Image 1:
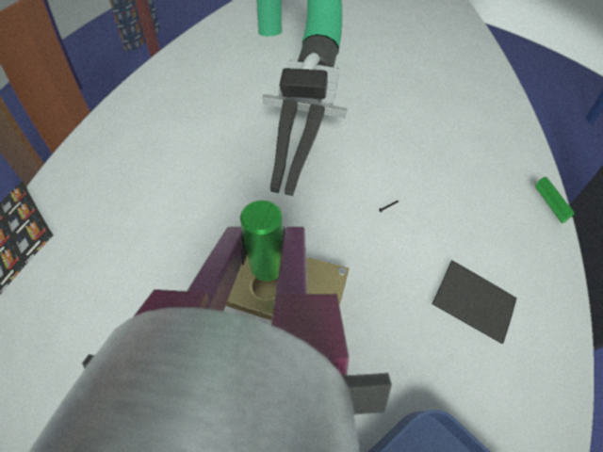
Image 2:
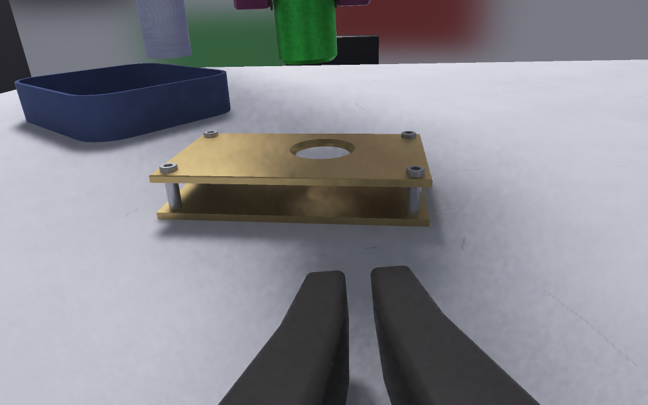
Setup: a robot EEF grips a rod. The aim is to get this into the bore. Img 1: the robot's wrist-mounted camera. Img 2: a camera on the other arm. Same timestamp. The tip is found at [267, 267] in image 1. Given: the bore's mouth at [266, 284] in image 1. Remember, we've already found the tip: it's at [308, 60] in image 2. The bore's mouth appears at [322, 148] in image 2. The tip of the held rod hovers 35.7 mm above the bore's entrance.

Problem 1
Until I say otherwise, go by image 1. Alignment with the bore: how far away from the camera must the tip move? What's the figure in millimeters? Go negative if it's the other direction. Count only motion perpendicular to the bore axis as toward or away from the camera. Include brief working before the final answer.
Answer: Image 1: tip at [267, 267], bore at [266, 284]
Image 2: tip at [308, 60], bore at [322, 148]
Let g be the gap along the axis, d the offset away from image 1's camera, and s the offset to the right in image 1
s ≈ 3.3 mm
In image 1 it looks 11.7 mm out along the axis: 0.41 g + 0.91 d - 0.01 s = 11.7
In image 2 it looks 34.4 mm out along the axis: 0.95 g - 0.28 d - 0.12 s = 34.4
Solving: g = 35.7 mm, d = -3.2 mm
So: 3.2
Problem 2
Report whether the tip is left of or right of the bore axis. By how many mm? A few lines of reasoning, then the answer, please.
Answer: Tip at [267, 267], bore at [266, 284]
Gap along the axis ≈ 35.7 mm
Pushed straight in, it lands at [271, 287]
Its miss has a component of 4.1 px right
Scale that way ≈ 1.24 px/mm
Offset = 4.1 / 1.24 = 3.3 mm
So: right, 3.3 mm
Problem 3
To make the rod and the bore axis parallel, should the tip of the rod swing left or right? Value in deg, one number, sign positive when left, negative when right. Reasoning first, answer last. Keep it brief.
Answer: Tip at [267, 267]
50 mm back along its center line: [262, 227]
If it were straight, that would be at [258, 227]
The difference has a component of 3.4 px right
At about 1.76 px/mm, that's 3.4 / 1.76 = 1.9 mm
Its rear end leans asin(1.9 / 50) = 2° that way, so its tip points left
So: -2
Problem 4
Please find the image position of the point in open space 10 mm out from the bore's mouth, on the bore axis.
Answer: [265, 279]
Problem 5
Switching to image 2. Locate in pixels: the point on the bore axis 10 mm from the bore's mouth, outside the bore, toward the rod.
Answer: [321, 125]
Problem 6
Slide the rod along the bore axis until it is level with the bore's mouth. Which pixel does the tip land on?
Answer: [312, 147]
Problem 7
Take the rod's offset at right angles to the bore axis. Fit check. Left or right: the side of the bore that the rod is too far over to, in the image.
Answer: Left
